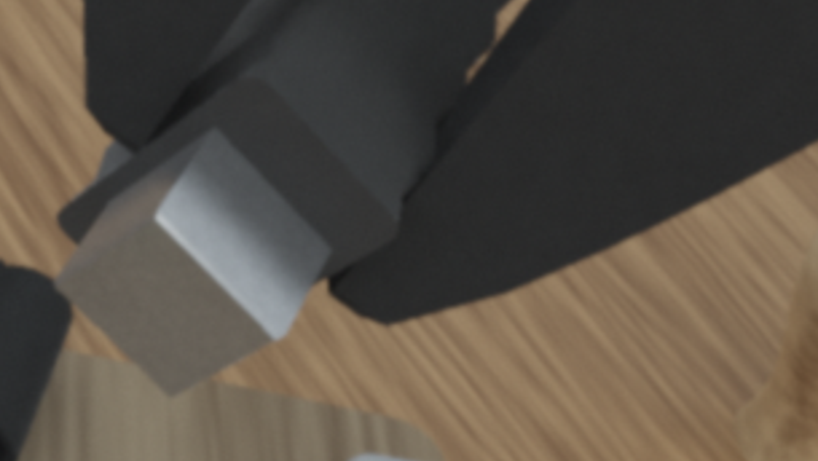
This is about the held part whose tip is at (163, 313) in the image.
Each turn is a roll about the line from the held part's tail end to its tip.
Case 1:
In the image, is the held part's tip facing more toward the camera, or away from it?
toward
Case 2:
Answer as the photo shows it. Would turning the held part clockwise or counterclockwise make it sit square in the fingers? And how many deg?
counterclockwise, 12°
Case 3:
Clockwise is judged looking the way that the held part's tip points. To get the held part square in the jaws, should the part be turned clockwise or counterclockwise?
clockwise
